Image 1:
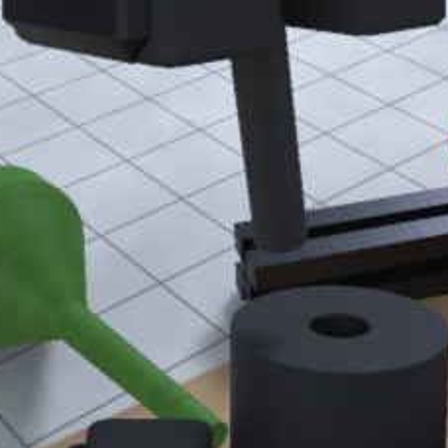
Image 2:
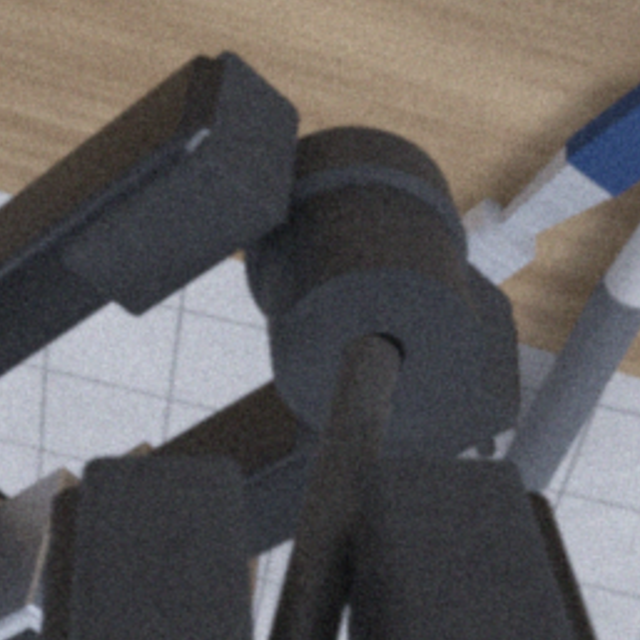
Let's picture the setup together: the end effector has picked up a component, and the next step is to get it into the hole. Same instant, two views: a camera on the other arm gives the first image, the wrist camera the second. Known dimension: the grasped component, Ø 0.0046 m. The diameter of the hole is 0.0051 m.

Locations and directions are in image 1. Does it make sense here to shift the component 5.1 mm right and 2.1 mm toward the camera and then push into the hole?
Not yet. Tilt the component's tail end 6 deg right and 17 deg away from the camera, pivoting on its tip. Then make that move, and slide it straight in.

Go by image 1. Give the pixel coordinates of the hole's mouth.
(339, 325)

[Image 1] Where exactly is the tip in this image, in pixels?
(281, 237)

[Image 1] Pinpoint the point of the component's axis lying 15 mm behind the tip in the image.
(262, 82)

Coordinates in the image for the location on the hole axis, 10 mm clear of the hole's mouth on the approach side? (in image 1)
(342, 212)

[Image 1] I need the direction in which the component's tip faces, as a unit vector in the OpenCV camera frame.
[0.12, 0.86, 0.49]

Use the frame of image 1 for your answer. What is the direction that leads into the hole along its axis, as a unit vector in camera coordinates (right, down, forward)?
[0.00, 0.97, 0.24]

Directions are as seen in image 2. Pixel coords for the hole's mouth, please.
(377, 357)

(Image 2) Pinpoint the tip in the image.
(371, 357)

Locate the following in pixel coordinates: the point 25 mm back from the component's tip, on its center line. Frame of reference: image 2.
(311, 606)

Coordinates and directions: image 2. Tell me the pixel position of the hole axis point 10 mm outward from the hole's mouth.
(394, 433)

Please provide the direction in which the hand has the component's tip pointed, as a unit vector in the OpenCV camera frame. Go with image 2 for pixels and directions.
[0.29, -0.50, 0.81]

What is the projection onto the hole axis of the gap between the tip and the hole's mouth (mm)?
7.0 mm

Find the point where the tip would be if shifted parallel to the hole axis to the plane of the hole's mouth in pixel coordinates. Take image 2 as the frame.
(360, 307)

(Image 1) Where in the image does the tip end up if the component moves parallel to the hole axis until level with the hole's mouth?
(280, 313)

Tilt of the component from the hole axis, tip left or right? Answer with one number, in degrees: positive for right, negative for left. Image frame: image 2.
17

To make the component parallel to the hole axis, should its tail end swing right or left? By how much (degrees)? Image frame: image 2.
Right, 17 deg
